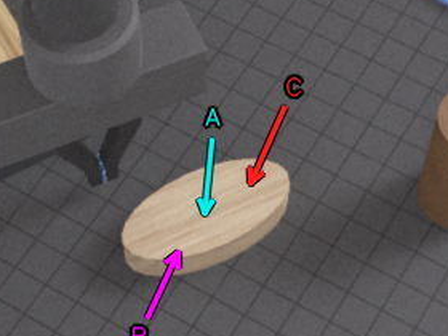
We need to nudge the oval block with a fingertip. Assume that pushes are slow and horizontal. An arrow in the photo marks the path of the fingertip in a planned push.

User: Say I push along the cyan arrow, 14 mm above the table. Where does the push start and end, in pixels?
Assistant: From (212, 139) to (204, 213)

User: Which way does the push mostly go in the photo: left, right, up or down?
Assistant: down

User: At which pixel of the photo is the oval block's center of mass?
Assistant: (206, 217)

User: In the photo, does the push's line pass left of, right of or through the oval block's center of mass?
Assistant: Through it

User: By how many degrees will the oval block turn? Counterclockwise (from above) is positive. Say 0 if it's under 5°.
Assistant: 0
